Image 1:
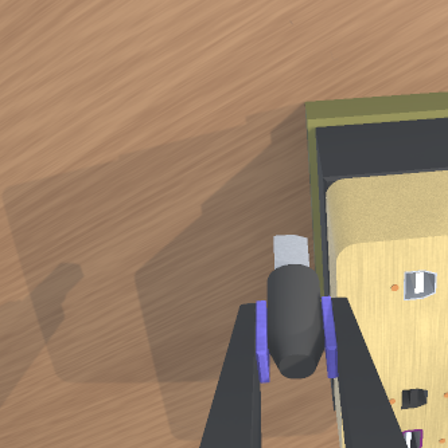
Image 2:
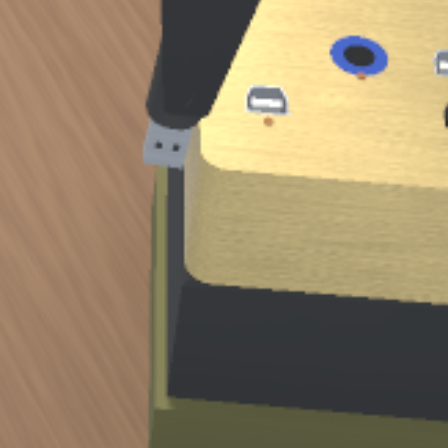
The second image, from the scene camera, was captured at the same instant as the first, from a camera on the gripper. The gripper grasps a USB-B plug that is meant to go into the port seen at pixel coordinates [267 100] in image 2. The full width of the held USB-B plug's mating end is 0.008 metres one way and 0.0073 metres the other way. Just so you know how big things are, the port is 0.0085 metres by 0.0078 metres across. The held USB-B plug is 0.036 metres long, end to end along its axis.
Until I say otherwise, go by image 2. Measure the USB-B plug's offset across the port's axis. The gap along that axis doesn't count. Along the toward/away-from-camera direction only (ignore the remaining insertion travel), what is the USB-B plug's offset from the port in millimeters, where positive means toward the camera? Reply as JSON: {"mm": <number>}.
{"mm": 35.2}

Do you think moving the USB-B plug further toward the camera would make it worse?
Yes

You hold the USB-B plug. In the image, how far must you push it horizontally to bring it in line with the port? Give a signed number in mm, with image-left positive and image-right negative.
-19.9 mm

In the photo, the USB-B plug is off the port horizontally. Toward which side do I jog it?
The right side

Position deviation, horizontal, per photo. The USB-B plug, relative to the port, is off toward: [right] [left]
Left

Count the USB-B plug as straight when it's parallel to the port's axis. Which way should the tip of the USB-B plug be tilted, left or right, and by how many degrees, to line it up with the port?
Right, 4.9 degrees
